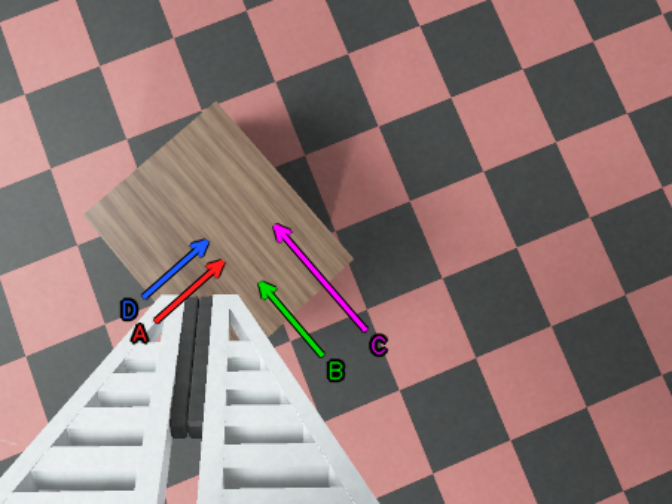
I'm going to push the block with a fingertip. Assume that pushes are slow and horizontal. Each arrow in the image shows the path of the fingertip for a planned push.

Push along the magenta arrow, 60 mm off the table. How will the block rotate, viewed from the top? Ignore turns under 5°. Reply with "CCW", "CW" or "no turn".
CCW
